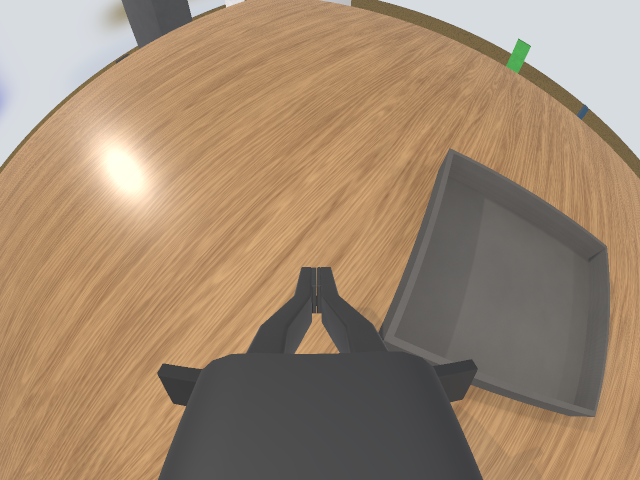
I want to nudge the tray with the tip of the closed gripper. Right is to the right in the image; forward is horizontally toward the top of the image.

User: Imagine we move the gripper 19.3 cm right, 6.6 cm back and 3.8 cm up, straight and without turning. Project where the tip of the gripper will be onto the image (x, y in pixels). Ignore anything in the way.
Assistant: [613, 341]

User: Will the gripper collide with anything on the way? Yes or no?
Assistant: Yes
